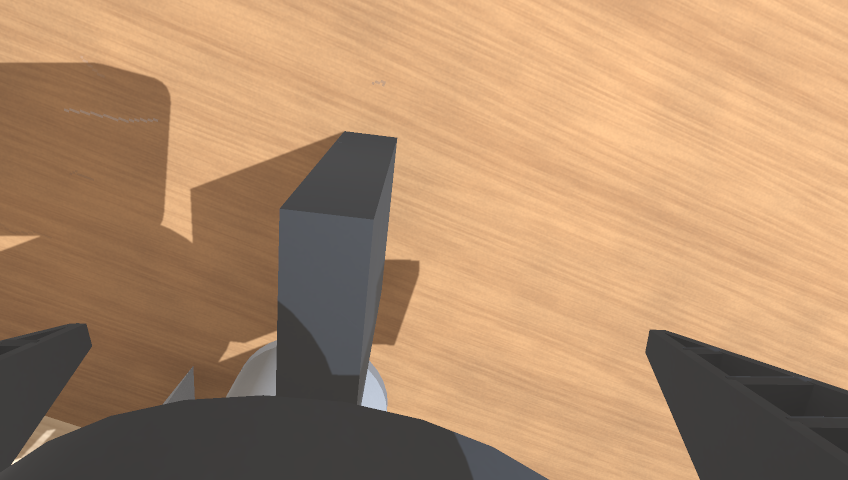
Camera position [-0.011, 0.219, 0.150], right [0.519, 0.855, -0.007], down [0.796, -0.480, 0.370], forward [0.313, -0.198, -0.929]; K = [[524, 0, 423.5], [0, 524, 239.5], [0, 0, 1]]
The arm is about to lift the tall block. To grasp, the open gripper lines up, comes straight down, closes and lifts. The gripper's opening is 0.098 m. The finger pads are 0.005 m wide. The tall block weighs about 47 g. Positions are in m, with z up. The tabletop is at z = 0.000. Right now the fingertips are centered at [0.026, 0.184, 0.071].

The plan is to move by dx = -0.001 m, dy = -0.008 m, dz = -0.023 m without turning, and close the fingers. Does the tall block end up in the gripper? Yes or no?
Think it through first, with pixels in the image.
Open fingertips: [121, 293] and [569, 298]
Their height above the table: 0.048 m
Way in: clear.
The fingers overlap it by 0.022 m from their tips.
Width at the pads: 0.016 m
Once gripped, the pads press on it head-on.
Weight: about 47 g
Center of mass: [347, 263], 0.002 m horizontally from the middle of where it's gripped
The pads can hold that.
Answer: Yes

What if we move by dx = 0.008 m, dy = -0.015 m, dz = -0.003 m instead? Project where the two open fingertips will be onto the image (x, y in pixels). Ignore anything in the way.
[70, 391] and [581, 397]

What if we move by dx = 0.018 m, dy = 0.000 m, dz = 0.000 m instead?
[158, 405] and [684, 412]
